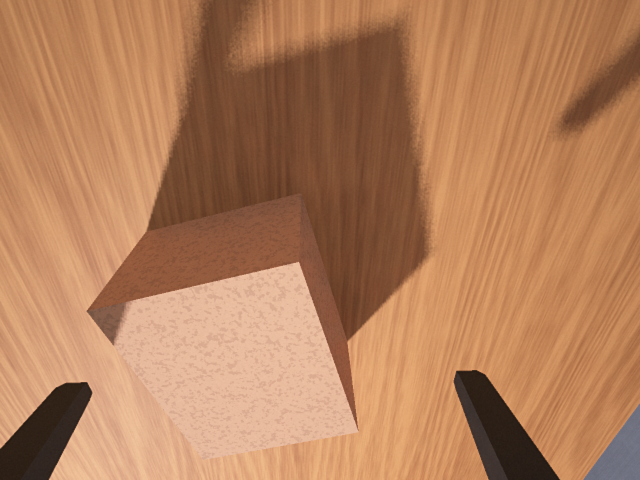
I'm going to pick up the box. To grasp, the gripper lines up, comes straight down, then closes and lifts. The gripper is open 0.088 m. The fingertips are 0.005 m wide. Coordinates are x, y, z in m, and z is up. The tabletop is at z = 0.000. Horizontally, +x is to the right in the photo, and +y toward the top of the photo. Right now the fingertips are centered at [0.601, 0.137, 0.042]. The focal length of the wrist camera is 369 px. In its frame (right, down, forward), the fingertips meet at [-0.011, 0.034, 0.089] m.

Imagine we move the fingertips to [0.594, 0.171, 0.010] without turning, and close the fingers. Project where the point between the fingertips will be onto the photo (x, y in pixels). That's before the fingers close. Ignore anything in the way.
[248, 200]

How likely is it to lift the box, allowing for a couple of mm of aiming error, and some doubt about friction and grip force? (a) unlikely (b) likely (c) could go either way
a
